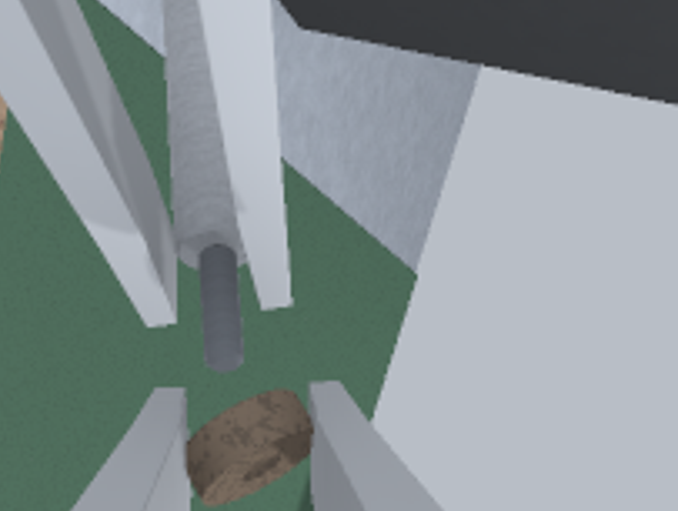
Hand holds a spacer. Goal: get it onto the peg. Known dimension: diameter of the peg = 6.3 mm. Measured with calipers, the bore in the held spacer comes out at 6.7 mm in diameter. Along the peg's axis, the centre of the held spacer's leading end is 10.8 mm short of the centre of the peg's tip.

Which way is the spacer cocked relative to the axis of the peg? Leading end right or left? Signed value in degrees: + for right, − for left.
-25
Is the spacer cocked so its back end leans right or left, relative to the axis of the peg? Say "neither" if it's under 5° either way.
Right
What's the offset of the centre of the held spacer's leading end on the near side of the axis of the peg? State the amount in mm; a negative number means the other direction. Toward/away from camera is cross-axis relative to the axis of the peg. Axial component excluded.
0.7
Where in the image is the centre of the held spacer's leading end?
(237, 427)
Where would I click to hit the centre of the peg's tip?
(224, 366)
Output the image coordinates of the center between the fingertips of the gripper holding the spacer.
(249, 440)
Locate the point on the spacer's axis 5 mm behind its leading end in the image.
(253, 454)
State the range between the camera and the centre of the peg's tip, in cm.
17.5 cm
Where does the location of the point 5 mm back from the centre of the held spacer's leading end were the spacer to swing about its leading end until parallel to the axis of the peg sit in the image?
(239, 458)
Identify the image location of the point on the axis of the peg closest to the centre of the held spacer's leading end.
(229, 429)
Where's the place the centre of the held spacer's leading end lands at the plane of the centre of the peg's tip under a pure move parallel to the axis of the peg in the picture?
(232, 363)
